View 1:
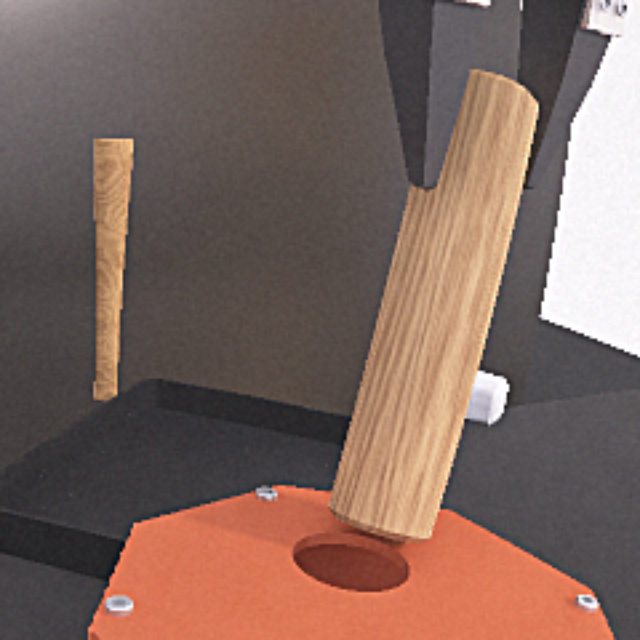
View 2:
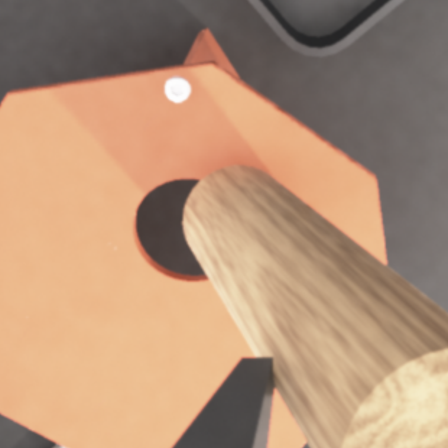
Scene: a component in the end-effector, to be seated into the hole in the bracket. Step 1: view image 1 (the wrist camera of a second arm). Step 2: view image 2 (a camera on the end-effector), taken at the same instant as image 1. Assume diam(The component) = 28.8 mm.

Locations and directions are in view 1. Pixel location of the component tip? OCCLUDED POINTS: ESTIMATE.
[377, 528]
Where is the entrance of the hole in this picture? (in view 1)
[351, 560]
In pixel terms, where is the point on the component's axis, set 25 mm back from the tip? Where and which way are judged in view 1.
[402, 439]
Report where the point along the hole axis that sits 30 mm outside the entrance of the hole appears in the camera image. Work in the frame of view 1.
[370, 453]
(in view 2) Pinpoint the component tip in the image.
[236, 216]
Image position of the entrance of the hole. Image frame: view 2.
[190, 231]
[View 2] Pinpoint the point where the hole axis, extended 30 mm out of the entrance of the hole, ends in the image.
[175, 284]
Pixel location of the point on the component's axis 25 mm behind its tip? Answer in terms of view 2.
[258, 242]
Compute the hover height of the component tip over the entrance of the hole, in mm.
4.2
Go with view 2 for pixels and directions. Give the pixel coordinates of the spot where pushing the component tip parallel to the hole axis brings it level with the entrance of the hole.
[237, 210]
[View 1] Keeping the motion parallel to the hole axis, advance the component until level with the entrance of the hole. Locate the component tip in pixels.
[374, 541]
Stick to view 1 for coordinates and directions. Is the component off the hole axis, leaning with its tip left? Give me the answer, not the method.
Yes
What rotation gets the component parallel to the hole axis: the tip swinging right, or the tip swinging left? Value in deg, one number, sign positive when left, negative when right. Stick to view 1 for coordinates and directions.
-6
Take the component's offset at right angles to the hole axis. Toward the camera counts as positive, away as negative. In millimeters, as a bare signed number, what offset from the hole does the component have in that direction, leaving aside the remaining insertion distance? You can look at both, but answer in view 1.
-13.4
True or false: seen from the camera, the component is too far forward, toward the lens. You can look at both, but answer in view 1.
False
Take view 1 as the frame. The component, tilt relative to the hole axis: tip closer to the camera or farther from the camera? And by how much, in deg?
18° closer
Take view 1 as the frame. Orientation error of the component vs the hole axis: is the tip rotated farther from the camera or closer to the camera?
Closer
